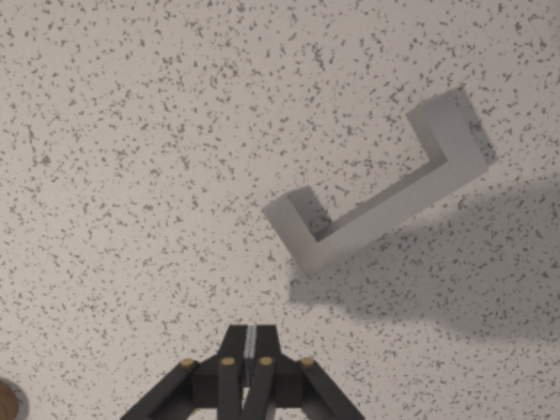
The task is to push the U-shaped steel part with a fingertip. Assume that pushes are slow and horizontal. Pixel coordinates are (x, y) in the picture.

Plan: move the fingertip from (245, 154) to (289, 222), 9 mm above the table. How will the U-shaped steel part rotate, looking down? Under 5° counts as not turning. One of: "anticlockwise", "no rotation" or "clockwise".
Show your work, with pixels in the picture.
In the picture, it goes mostly down.
The center of mass is at (374, 200).
The push's line passes left of the center of mass.
Pushing down, left of the center of mass, turns it counterclockwise.
Answer: anticlockwise
